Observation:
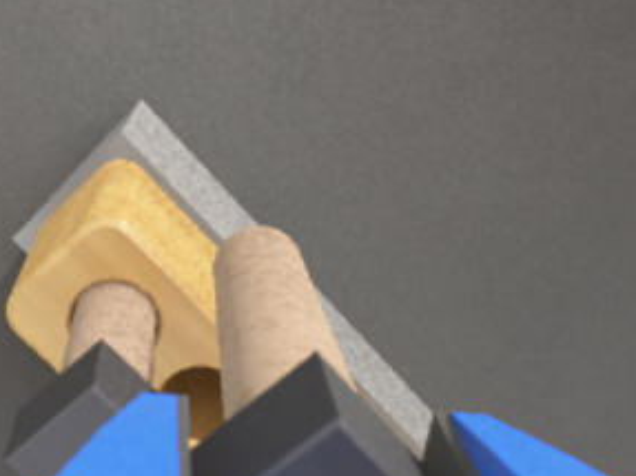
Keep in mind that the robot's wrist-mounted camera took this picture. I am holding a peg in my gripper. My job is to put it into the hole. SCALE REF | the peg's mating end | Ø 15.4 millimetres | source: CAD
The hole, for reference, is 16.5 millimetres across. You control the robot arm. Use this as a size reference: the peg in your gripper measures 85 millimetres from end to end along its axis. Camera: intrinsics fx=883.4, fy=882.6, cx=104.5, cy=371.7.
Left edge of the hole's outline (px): (157, 410)
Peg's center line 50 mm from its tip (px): (284, 385)
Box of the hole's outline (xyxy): [157, 367, 242, 441]
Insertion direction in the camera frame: [0.07, -0.45, 0.89]
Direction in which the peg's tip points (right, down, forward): [0.09, -0.40, 0.91]
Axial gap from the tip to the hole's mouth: 3.0 mm
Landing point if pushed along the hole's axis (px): (255, 263)
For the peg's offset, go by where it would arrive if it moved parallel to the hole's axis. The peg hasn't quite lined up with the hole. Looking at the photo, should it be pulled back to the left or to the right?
It should be pulled back to the left.
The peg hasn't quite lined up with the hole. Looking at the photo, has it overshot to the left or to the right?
It has overshot to the right.
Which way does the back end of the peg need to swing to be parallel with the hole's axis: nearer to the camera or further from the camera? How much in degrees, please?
Further, 4°
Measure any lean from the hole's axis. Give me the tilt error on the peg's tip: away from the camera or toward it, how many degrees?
Away from the camera, 4°
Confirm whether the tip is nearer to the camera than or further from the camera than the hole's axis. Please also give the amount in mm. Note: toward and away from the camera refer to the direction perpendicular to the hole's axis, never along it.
Nearer, 27.5 mm
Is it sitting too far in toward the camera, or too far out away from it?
Too far in toward the camera
